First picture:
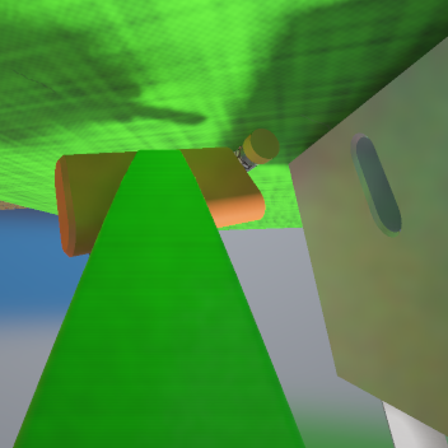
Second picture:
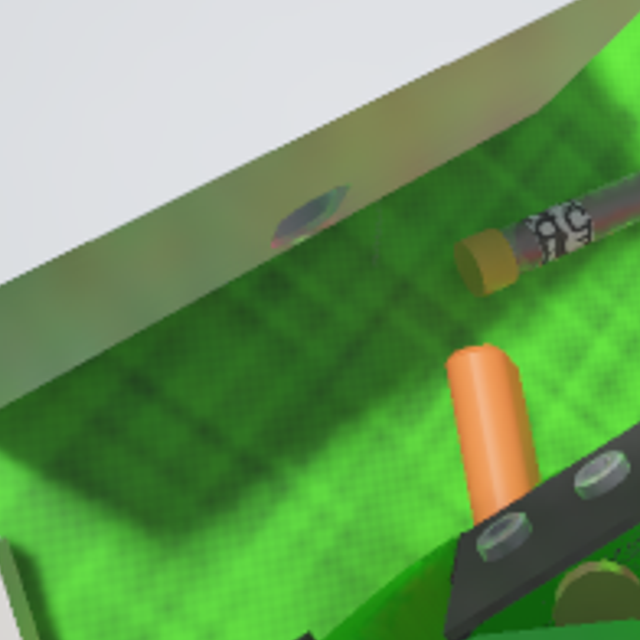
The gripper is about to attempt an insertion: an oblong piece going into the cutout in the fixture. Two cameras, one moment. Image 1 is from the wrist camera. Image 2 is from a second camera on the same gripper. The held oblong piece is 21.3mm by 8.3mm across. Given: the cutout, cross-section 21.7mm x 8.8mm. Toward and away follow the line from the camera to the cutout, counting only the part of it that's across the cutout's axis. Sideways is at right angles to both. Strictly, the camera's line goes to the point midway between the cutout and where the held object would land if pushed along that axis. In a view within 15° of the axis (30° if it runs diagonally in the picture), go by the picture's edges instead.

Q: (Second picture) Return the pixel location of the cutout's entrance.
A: [308, 218]

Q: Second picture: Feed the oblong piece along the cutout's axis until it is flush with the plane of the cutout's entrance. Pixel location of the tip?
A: [373, 186]

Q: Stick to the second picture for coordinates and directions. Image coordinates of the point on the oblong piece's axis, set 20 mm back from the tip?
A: [508, 497]

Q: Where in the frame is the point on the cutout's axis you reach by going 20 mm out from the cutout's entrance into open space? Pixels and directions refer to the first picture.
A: [292, 180]

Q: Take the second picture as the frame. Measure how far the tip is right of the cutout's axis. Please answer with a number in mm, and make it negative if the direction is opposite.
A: 10.0

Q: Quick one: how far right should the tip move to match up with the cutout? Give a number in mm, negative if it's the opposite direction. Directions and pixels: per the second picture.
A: -10.0

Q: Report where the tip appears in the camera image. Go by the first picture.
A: [242, 180]

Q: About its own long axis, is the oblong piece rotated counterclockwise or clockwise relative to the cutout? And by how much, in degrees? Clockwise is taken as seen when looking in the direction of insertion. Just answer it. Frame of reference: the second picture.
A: Counterclockwise, 25°

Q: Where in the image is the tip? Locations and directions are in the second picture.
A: [482, 359]

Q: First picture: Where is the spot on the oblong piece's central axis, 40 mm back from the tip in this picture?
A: [104, 196]

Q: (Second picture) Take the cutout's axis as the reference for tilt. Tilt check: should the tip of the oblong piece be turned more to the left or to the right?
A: left

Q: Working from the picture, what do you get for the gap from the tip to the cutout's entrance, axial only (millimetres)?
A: 29.6 mm

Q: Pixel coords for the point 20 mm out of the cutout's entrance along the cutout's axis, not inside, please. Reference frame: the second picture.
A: [388, 342]

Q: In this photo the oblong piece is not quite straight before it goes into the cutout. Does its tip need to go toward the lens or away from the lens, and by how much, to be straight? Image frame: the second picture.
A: Toward the lens, 18°

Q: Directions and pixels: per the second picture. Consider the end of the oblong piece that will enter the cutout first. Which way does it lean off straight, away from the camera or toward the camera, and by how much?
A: Away from the camera, 18°

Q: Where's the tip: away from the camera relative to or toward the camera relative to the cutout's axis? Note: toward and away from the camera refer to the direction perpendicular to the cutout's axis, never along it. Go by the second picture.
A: Away

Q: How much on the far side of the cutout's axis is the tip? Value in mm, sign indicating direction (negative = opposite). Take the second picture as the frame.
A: 5.2

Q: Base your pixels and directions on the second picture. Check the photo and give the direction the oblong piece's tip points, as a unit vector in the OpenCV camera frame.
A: [-0.20, -0.94, 0.27]

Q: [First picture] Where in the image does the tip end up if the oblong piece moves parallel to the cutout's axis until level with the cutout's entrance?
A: [347, 180]

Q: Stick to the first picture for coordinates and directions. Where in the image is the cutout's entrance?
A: [373, 181]
